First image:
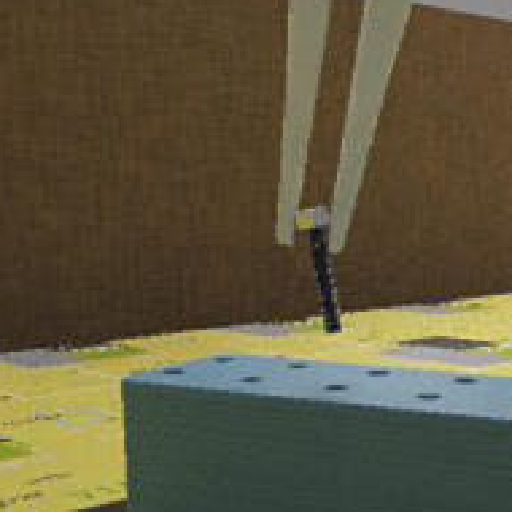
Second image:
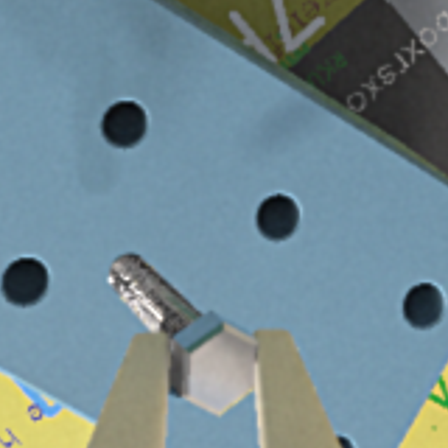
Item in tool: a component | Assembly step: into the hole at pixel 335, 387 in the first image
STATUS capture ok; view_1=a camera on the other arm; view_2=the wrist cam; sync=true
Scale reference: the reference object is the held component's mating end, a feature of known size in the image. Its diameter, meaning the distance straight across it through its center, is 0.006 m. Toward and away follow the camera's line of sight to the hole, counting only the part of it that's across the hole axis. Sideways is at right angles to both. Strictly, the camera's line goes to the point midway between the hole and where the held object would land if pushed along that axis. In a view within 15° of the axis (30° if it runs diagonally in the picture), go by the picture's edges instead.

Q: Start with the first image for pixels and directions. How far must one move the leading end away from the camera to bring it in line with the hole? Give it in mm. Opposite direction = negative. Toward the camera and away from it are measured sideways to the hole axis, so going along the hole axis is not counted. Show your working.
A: The first image: leading end at [334, 332], hole at [335, 387]
The second image: leading end at [127, 272], hole at [125, 123]
Let g be the gap along the axis, d the offset away from the first image's camera, and s the offset to the right in the first image
s ≈ -0.3 mm
In the first image it looks 16.6 mm out along the axis: 0.98 g + 0.18 d = 16.6
In the second image it looks 18.7 mm out along the axis: 0.24 g + 0.83 d - 0.5 s = 18.7
Solving: g = 13.6 mm, d = 18.4 mm
=> -18.4
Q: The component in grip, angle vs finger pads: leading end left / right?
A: Right
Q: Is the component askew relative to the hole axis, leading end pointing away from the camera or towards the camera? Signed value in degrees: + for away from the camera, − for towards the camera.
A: 2
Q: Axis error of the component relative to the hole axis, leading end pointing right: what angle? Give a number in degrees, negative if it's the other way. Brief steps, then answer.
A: Leading end at [334, 332]
30 mm back along its center line: [315, 233]
If it were straight, that would be at [334, 231]
The difference has a component of 18.6 px left
At about 3.36 px/mm, that's 18.6 / 3.36 = 5.5 mm
Its back end leans asin(5.5 / 30) = 11° that way, so its leading end points right
=> 11
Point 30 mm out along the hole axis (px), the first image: [335, 282]
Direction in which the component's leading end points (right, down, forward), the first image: [0.18, 0.95, 0.24]
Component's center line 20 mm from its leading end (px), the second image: [173, 320]
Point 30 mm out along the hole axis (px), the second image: [151, 174]
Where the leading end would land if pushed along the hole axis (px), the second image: [117, 243]
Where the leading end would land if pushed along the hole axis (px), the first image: [334, 376]
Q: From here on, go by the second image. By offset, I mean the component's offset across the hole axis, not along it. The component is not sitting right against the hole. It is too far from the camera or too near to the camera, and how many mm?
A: Too far from the camera, by 16.6 mm.
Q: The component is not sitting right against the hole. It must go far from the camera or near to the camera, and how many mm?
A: Near to the camera, by 16.6 mm.
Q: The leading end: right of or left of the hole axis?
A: Left
